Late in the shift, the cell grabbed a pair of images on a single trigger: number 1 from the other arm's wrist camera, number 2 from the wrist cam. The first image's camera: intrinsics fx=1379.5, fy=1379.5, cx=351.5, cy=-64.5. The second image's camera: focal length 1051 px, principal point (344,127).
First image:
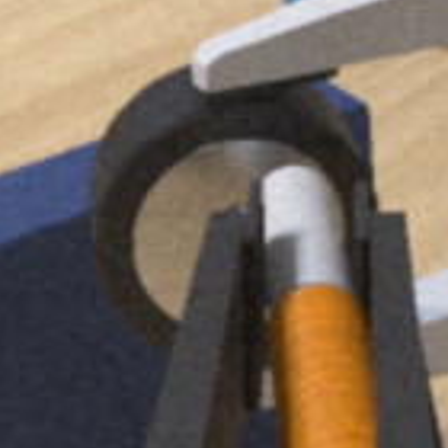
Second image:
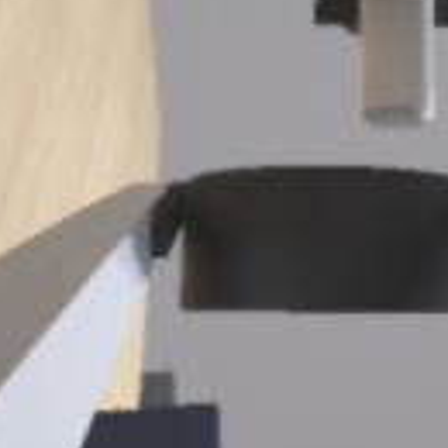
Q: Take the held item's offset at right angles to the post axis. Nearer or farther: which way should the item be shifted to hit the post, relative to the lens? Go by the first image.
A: Nearer
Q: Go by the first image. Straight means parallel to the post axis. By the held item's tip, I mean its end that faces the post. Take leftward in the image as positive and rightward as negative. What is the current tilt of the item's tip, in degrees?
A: -5°
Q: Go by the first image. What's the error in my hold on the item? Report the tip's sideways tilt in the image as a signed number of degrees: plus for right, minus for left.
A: 5°
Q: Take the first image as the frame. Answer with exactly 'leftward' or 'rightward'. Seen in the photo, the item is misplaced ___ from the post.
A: leftward
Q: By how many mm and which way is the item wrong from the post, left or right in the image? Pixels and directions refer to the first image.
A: 7.5 mm left
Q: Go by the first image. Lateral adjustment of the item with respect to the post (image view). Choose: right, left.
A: Right
